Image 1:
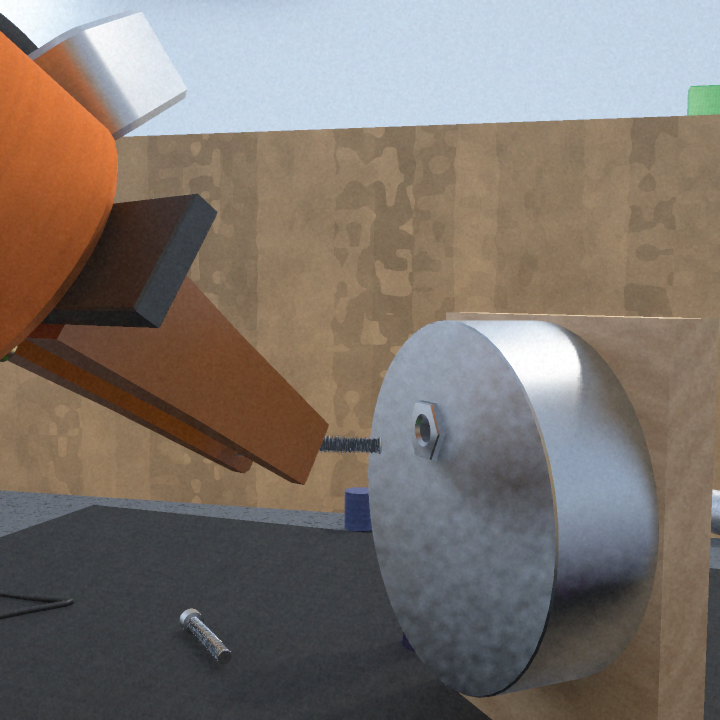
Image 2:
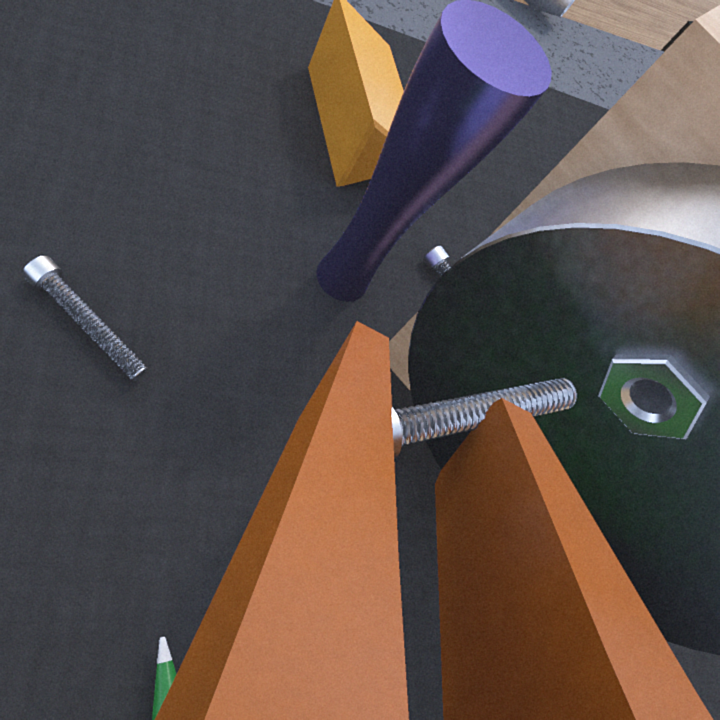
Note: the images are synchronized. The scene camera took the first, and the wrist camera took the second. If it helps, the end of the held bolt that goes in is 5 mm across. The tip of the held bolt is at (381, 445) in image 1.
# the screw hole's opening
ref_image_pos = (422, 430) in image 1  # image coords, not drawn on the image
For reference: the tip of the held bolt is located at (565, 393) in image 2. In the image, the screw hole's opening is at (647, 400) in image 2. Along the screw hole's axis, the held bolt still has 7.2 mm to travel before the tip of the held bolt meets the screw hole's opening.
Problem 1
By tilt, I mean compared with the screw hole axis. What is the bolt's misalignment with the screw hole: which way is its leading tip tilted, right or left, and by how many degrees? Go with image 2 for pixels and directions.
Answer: Right, 25 degrees

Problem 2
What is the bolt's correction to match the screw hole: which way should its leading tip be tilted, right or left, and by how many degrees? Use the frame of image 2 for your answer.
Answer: Left, 25 degrees

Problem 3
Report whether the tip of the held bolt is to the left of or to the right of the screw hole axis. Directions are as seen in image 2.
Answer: left

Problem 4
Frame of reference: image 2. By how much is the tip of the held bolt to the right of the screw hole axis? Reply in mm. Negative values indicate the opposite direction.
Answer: -10.3

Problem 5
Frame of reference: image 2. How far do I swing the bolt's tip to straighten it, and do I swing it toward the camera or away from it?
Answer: 10°, toward the camera
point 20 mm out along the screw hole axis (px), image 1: (350, 434)
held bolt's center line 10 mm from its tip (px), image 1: (343, 444)
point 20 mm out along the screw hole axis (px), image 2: (591, 480)
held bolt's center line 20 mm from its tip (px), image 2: (464, 414)
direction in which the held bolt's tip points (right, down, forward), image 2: [0.87, -0.12, 0.48]
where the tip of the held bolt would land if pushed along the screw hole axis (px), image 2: (585, 369)
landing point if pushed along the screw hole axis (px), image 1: (405, 444)

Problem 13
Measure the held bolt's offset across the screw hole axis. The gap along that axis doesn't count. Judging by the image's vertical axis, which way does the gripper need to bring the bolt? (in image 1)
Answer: Up

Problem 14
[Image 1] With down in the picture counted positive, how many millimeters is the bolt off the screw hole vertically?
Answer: 3.4 mm

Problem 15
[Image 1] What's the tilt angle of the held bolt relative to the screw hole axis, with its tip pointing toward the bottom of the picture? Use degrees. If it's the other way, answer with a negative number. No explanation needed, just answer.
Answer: 5

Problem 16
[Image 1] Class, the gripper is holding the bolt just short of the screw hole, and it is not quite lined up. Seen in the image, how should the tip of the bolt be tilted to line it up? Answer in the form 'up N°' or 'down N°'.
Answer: up 5°

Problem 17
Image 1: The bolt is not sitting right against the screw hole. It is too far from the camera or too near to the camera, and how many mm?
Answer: Too far from the camera, by 9.9 mm.

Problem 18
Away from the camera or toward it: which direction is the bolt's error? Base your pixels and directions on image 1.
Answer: Away from the camera.
